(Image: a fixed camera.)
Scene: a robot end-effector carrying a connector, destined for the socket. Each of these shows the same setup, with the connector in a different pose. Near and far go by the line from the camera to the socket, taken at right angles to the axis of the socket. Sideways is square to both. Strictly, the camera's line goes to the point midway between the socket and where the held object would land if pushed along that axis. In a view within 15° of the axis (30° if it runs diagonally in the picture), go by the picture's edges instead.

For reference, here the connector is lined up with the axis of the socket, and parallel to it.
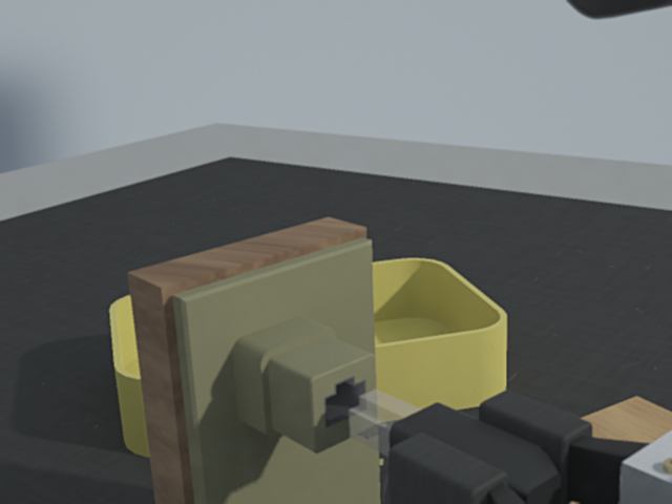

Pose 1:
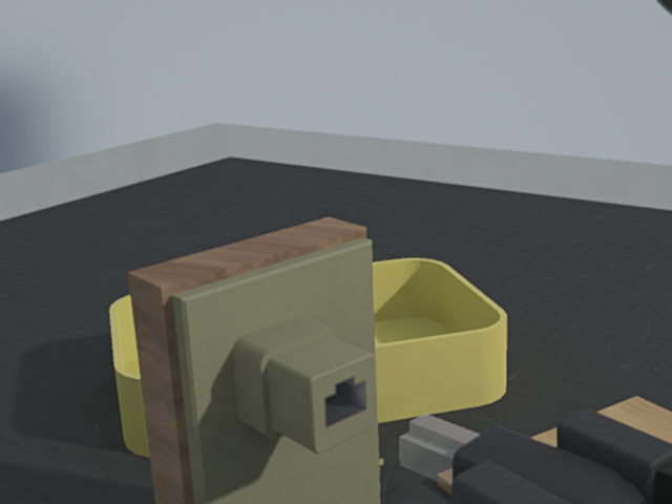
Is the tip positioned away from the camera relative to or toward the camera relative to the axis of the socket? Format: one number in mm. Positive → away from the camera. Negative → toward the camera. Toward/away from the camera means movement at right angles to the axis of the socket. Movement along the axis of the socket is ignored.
-1.4
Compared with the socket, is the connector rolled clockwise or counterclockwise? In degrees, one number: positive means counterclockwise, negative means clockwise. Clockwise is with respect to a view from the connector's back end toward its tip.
-1
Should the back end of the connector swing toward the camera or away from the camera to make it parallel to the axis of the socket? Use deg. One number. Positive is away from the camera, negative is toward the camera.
-4
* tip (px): (416, 440)
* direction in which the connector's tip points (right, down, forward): [-0.72, -0.19, 0.67]
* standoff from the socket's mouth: 24.3 mm

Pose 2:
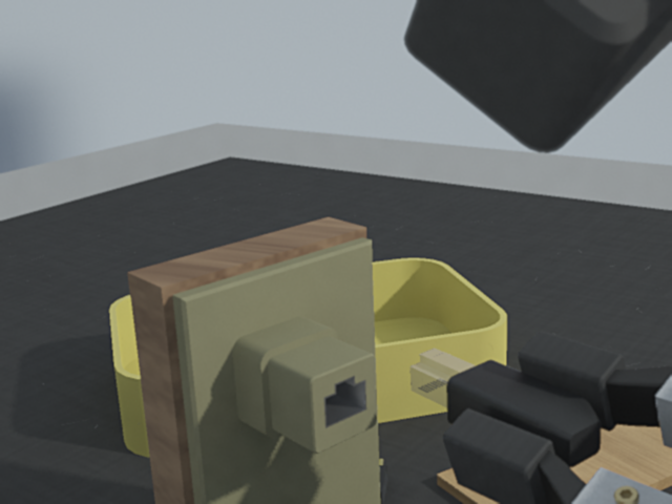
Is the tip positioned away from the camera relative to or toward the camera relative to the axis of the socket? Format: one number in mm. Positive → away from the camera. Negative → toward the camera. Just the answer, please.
22.1
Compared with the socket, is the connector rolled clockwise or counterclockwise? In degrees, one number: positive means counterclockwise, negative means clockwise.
1
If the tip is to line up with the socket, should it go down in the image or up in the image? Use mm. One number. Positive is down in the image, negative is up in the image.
15.2
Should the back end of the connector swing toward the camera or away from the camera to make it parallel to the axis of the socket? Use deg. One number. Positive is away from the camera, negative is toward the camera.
3
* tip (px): (427, 370)
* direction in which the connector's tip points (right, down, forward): [-0.60, -0.22, 0.77]
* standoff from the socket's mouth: 0.5 mm

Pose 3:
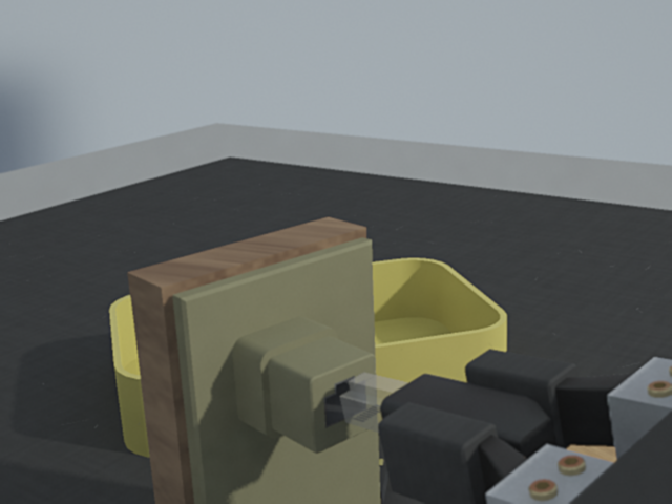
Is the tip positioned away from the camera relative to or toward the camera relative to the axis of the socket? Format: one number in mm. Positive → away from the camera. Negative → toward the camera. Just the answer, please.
-1.9
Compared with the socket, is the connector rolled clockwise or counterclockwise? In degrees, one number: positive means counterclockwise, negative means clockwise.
6
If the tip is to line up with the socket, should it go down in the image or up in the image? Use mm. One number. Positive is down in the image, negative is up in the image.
2.5
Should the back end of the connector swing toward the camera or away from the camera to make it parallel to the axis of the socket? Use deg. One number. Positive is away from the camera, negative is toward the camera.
3
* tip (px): (360, 398)
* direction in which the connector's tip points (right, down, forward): [-0.66, -0.07, 0.74]
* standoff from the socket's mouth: 5.1 mm

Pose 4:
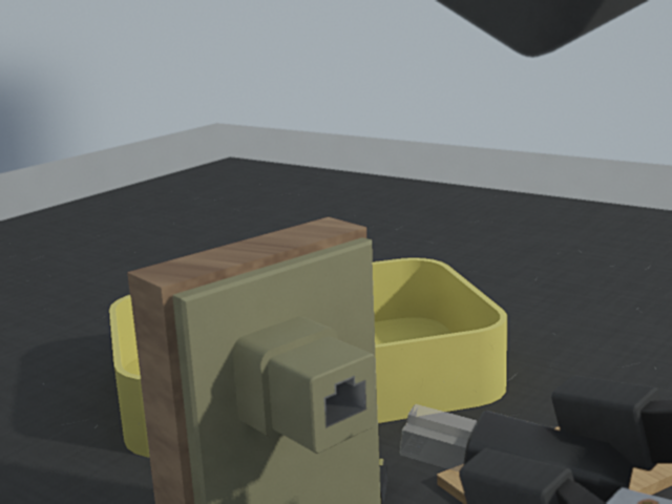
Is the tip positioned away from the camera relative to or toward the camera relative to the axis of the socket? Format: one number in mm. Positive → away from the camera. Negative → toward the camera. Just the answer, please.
8.3
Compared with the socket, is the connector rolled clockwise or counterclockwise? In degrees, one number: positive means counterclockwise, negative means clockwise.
0
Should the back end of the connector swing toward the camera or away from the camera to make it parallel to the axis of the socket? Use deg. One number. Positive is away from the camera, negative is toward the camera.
-26
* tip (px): (408, 429)
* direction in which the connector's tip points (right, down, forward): [-0.92, -0.20, 0.34]
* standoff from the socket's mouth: 13.5 mm

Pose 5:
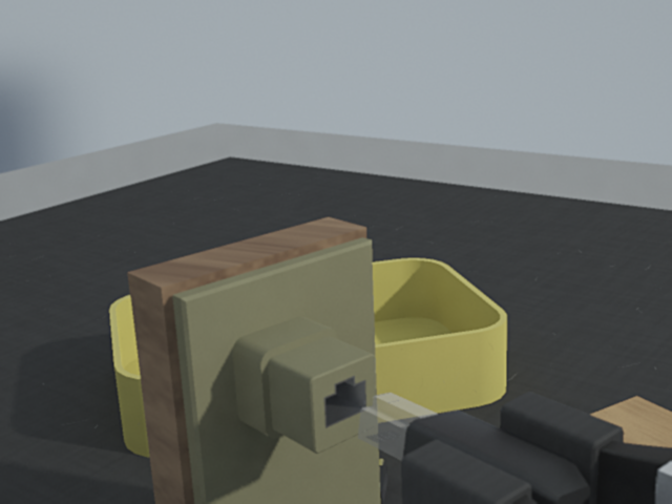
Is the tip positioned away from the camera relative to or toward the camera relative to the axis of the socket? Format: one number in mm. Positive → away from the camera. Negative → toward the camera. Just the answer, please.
-7.9
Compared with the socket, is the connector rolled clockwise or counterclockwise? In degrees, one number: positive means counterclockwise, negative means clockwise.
-11
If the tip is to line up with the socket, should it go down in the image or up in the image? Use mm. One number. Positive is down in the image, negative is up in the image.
0.3
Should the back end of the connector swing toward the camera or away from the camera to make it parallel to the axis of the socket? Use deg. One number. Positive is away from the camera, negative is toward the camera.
0
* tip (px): (378, 418)
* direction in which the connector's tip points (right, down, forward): [-0.65, -0.21, 0.73]
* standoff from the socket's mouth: 17.7 mm

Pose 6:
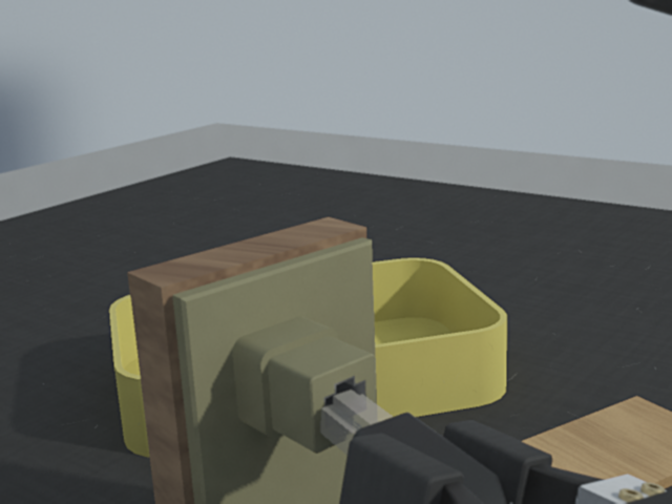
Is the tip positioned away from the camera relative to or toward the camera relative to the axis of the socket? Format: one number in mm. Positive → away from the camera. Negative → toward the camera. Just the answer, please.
-1.1
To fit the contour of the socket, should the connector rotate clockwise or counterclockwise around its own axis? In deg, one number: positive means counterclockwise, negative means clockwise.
1
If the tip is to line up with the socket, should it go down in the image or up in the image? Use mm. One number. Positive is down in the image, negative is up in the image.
-2.4
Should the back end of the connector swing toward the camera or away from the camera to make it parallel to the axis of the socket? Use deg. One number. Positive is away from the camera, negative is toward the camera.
2
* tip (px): (341, 413)
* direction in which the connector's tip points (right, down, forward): [-0.56, -0.32, 0.76]
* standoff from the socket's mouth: 1.1 mm

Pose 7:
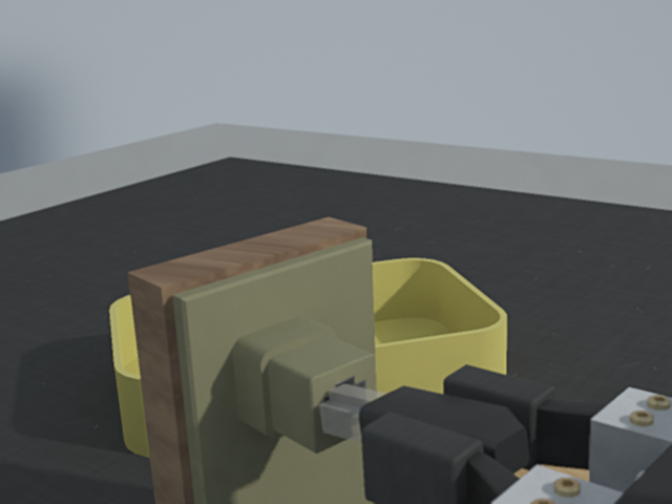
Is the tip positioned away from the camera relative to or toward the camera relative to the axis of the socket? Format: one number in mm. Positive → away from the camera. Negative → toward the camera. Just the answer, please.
-2.3
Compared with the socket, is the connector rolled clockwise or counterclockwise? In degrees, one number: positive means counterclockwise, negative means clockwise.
0
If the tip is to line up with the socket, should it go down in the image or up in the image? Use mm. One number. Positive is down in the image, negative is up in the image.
-1.9
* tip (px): (338, 409)
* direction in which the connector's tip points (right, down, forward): [-0.67, -0.06, 0.74]
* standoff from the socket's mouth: 1.0 mm
